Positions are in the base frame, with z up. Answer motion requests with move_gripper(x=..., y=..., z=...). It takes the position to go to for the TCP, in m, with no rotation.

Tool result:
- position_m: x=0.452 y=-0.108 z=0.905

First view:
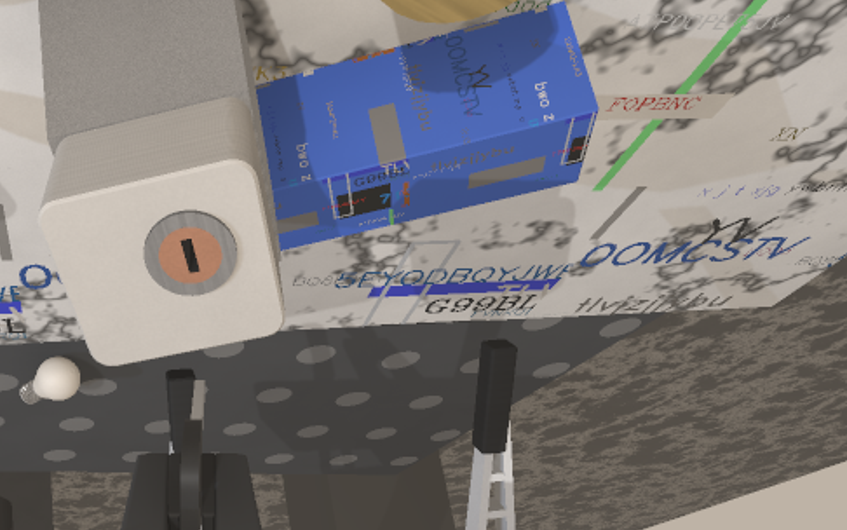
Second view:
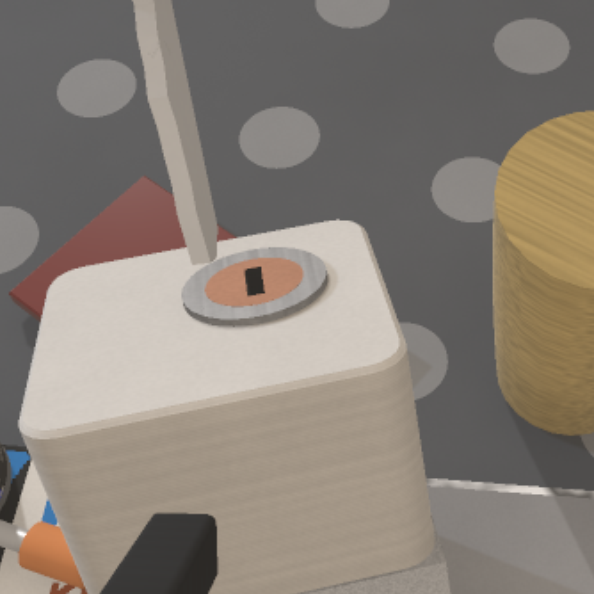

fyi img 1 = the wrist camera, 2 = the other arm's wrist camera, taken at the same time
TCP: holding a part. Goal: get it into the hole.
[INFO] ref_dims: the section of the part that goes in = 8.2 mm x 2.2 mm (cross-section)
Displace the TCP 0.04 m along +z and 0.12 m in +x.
move_gripper(x=0.572, y=-0.108, z=0.945)
